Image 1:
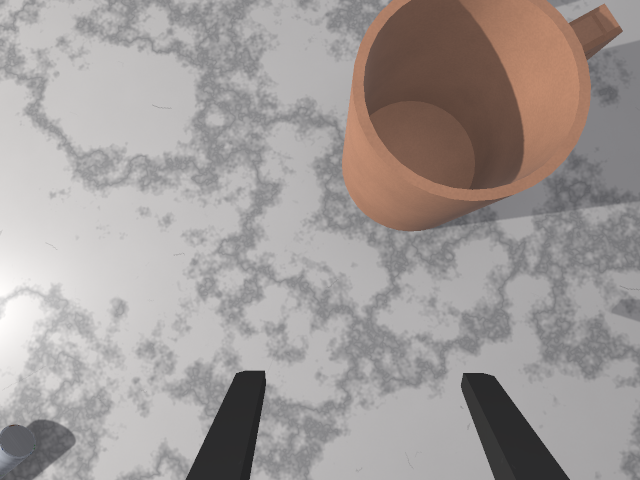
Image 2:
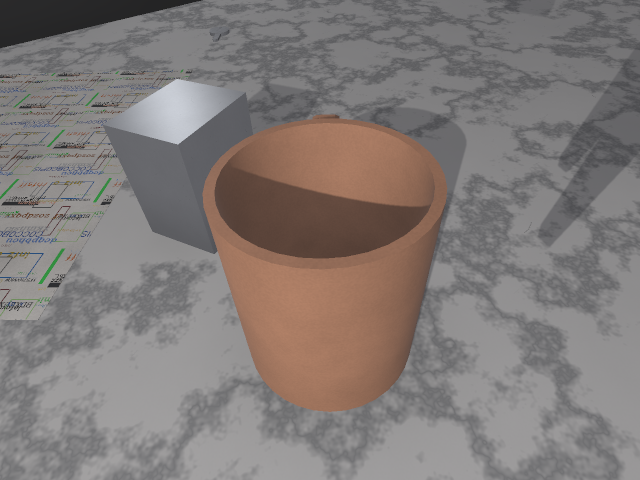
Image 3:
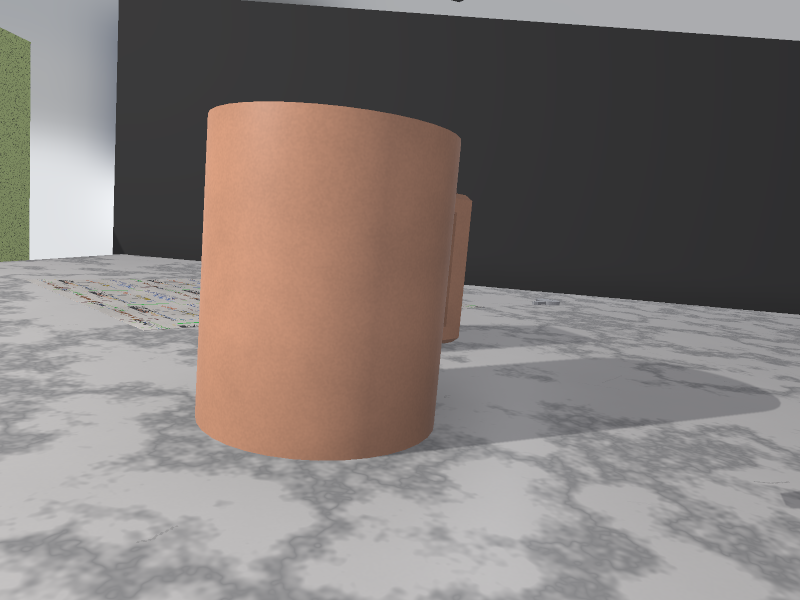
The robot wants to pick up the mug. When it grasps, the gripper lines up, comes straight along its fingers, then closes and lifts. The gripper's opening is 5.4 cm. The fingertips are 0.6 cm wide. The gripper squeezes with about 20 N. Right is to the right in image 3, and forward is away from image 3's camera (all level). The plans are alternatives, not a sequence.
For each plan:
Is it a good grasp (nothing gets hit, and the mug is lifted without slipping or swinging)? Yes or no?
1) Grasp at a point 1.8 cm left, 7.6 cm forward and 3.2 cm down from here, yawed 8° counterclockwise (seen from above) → Yes
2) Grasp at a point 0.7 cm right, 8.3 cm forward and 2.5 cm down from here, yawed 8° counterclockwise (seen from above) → No
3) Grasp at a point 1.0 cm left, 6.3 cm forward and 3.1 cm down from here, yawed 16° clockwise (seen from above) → No
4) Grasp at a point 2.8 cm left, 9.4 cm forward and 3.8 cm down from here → Yes
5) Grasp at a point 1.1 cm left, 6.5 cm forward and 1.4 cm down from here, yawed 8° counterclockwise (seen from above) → Yes
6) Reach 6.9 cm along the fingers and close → No
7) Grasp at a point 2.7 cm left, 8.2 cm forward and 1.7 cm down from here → Yes
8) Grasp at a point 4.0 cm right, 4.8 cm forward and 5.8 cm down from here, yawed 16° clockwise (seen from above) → No
